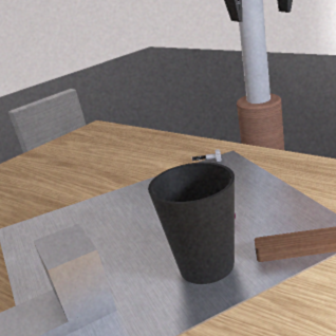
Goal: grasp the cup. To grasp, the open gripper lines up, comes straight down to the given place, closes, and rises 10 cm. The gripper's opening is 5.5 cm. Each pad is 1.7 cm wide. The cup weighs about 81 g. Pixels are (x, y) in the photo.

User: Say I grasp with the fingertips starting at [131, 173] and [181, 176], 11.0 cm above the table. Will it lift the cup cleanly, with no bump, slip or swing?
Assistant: No
